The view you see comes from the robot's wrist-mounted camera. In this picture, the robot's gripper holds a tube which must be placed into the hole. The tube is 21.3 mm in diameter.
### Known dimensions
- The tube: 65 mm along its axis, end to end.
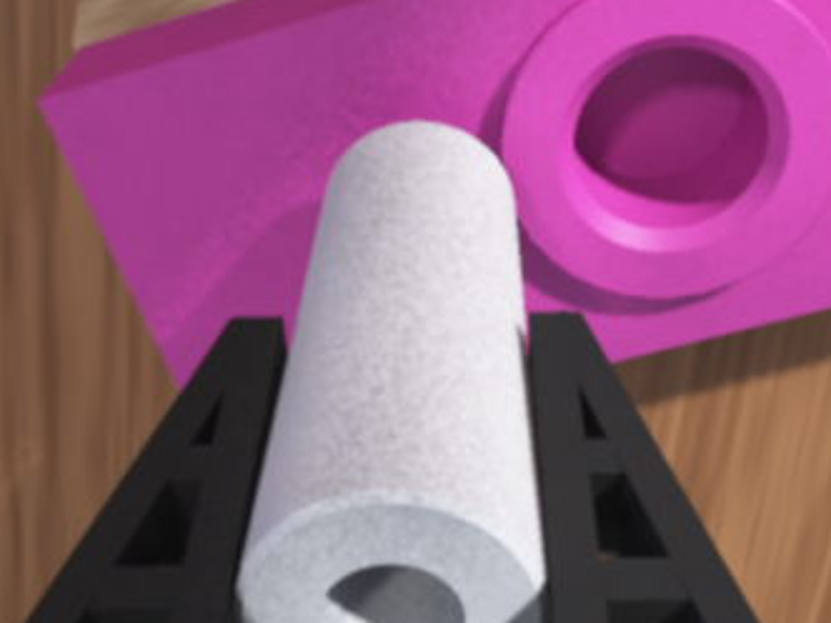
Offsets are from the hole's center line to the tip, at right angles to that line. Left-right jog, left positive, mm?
-29.3 mm
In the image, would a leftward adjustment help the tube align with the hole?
No
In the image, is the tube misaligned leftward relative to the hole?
Yes
